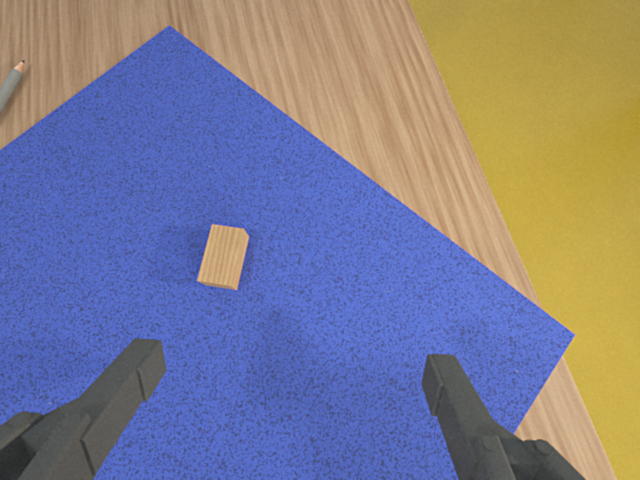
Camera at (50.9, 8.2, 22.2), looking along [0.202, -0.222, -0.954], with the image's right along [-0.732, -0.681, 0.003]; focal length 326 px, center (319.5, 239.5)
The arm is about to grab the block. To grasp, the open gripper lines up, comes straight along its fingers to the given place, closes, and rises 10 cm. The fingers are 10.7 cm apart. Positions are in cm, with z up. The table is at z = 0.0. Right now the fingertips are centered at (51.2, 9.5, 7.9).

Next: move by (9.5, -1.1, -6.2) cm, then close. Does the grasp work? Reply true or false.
true

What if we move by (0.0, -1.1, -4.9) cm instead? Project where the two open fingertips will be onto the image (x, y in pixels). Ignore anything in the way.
(218, 336) and (409, 346)

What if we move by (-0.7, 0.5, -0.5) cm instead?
(170, 376) and (426, 390)
